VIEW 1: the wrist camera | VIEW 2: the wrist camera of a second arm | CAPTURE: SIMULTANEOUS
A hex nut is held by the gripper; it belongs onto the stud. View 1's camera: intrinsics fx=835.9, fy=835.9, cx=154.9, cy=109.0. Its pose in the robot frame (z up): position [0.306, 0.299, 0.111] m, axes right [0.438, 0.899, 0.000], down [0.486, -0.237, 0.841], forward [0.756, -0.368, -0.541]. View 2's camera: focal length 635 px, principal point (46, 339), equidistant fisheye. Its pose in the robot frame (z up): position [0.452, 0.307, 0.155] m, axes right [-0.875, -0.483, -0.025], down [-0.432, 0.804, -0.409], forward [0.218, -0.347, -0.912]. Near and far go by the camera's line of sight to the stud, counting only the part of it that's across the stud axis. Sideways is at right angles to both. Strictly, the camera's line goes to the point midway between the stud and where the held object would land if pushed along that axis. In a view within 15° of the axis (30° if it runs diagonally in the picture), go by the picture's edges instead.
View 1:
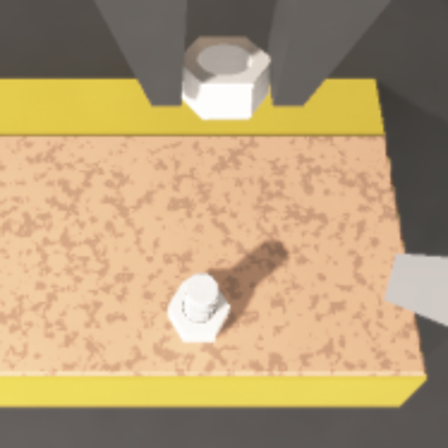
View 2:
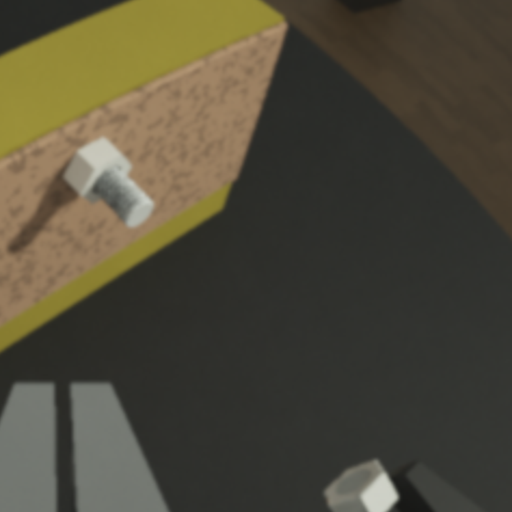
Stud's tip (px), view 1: (201, 288)
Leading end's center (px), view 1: (223, 94)
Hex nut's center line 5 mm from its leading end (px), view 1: (224, 69)
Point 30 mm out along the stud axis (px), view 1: (208, 234)
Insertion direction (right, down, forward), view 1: [0.00, 0.54, 0.84]
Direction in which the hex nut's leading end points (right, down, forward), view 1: [0.01, 0.79, 0.62]
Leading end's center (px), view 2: (353, 481)
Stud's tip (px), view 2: (140, 214)
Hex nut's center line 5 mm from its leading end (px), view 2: (363, 500)
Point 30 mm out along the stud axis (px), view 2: (232, 315)
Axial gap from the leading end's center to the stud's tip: 72 mm
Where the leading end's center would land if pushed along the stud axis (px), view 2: (136, 229)
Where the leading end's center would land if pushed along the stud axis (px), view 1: (202, 265)
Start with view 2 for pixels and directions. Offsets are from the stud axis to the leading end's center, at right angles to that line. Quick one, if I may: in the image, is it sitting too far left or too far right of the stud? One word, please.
left
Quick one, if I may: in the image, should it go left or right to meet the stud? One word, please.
right
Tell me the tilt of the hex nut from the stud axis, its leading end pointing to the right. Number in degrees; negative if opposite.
+8
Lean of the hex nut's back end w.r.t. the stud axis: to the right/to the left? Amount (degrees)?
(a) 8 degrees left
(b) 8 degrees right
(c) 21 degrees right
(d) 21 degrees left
a
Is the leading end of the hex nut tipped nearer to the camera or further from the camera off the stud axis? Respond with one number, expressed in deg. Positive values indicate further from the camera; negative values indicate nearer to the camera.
-17
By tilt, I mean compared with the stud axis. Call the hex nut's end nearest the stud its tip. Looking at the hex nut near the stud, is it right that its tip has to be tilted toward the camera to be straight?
No
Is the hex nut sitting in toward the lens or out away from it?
out
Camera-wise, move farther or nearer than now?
Nearer
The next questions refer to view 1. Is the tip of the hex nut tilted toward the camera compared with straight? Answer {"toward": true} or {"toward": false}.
{"toward": true}
